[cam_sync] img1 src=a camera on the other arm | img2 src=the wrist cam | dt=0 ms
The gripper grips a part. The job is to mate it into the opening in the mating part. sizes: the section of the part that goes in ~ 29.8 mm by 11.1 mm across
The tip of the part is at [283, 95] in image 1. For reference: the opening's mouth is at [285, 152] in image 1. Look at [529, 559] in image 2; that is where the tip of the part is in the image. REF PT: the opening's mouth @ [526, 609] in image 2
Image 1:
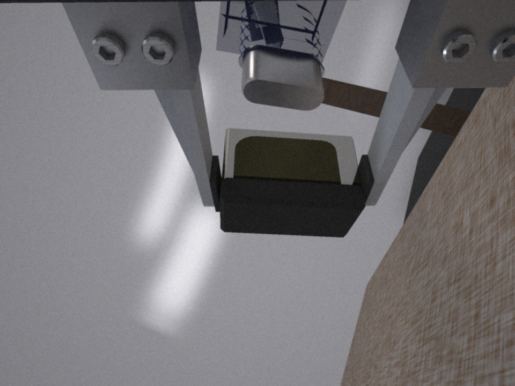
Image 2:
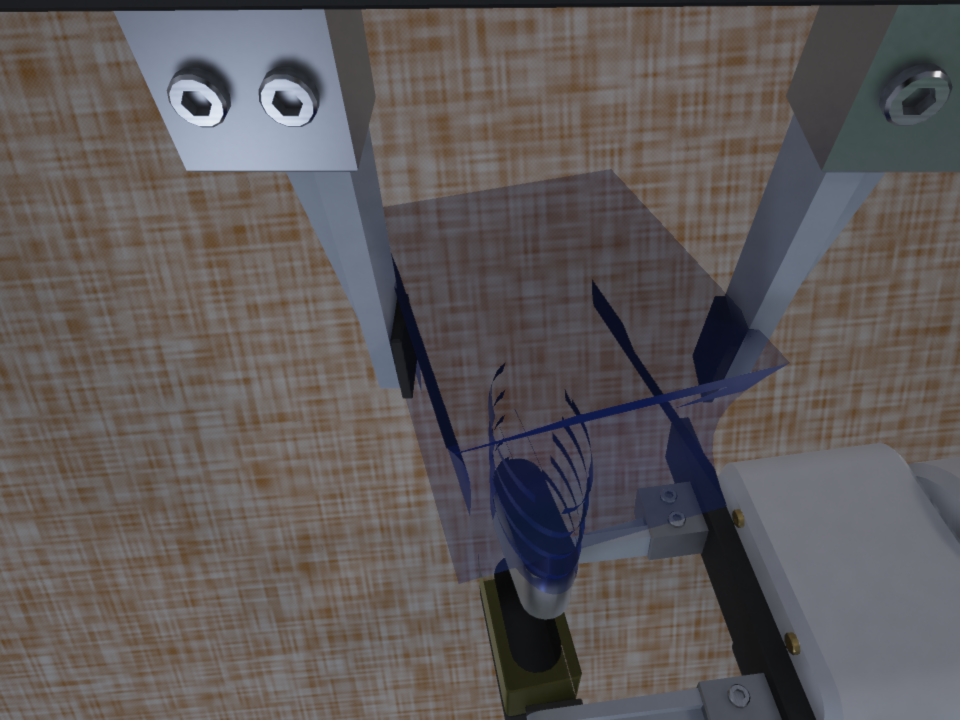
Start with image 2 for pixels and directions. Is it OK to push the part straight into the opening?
No. Roll the part 6° clockwise, as seen from its rear end. Then slide it straight in.

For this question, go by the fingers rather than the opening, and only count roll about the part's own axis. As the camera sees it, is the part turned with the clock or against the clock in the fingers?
against
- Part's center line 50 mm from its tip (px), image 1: [279, 16]
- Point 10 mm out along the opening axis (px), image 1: [284, 128]
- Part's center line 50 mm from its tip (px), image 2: [539, 416]
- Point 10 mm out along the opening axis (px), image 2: [527, 591]
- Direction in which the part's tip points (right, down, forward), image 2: [0.02, 0.72, 0.69]
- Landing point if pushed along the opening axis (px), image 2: [526, 609]
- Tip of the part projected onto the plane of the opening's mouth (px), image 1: [285, 151]

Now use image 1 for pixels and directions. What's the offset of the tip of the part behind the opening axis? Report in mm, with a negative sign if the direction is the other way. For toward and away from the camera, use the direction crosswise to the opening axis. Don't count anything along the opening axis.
0.0
